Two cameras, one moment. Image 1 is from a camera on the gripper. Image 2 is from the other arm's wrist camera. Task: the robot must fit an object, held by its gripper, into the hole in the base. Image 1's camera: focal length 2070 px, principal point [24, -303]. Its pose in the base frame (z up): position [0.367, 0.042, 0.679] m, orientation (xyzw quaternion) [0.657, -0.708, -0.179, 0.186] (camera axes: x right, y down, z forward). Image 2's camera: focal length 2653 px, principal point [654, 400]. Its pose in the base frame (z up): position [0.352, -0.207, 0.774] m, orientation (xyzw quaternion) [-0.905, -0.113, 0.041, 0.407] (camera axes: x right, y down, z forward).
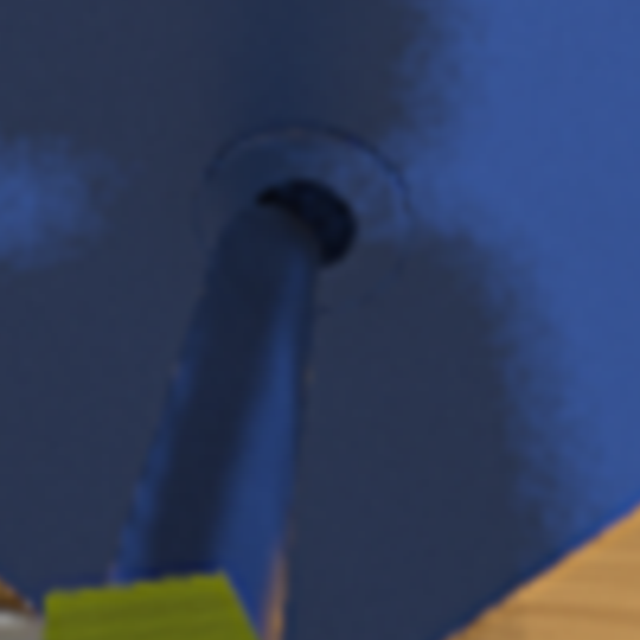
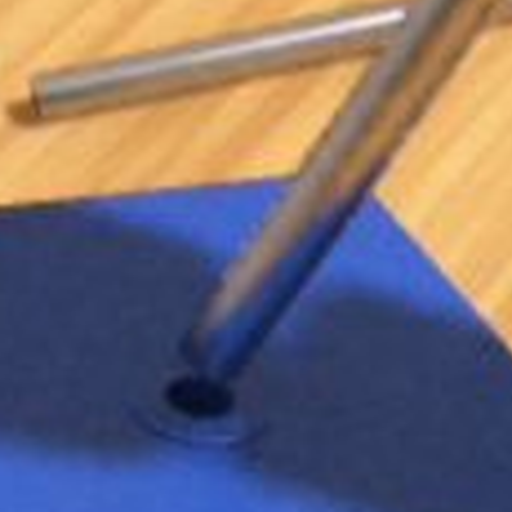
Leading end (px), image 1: [267, 259]
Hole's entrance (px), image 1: [302, 225]
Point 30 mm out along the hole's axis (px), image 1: [286, 472]
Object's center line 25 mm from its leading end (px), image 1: [247, 352]
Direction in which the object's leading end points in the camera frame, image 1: [0.17, 0.01, 0.99]
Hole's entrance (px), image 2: [200, 397]
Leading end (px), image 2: [210, 356]
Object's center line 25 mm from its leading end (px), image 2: [305, 220]
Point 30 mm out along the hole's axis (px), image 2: [234, 195]
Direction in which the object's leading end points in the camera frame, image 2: [-0.55, 0.65, 0.53]
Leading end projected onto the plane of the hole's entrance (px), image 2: [205, 385]
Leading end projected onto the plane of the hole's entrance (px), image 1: [270, 227]
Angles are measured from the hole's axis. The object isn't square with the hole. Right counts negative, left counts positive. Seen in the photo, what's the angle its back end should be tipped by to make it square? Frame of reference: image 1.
-2°
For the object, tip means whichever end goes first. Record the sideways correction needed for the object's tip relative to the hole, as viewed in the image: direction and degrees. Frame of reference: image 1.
Left, 2°
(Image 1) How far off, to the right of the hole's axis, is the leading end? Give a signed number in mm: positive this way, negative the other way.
-2.7
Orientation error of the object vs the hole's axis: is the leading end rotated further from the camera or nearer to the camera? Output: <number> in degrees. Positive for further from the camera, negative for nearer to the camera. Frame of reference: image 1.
20
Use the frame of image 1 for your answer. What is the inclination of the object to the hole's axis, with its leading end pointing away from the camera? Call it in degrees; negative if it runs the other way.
20
